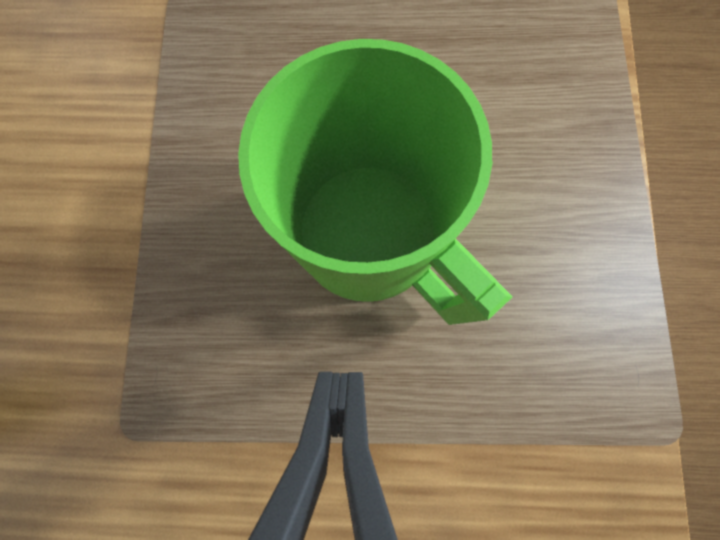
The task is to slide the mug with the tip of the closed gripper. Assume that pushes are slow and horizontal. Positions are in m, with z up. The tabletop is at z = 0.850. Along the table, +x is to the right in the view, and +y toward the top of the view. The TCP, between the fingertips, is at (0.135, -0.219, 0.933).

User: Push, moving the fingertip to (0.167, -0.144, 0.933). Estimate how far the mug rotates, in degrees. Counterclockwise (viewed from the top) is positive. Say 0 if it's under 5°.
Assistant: 25
